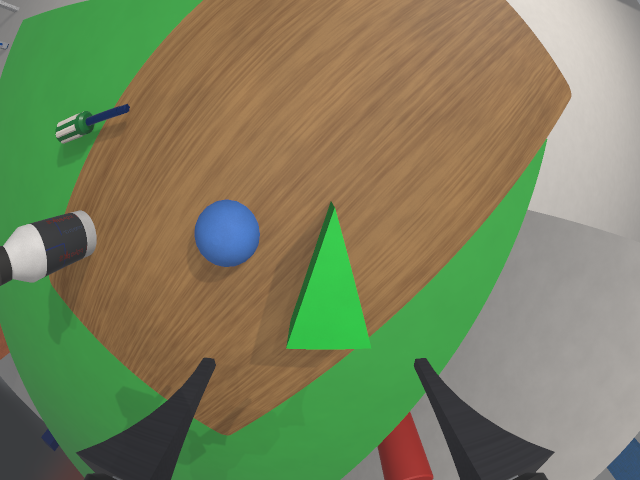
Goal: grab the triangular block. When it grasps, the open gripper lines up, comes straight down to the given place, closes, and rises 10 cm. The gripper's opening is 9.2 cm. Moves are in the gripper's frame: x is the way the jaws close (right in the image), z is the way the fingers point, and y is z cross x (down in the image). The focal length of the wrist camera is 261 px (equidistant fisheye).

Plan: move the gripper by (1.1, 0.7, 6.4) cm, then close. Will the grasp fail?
Yes
